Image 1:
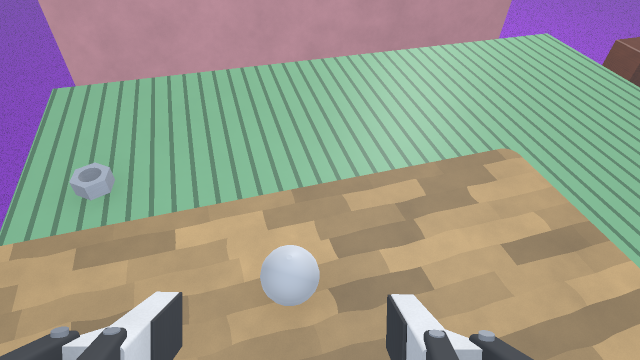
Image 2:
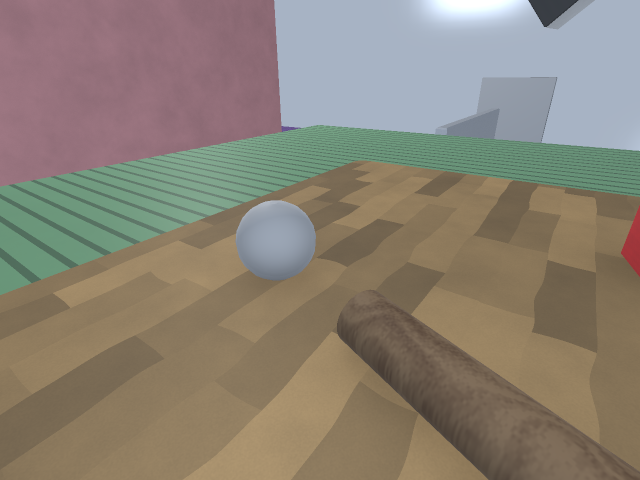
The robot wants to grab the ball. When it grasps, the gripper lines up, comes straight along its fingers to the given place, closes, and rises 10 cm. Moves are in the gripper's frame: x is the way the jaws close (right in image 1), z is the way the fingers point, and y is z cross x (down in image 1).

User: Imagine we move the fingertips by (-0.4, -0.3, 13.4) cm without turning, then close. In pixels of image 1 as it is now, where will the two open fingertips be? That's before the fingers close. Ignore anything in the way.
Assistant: (236, 242) and (347, 243)

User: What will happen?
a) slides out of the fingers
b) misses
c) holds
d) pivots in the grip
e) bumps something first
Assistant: a
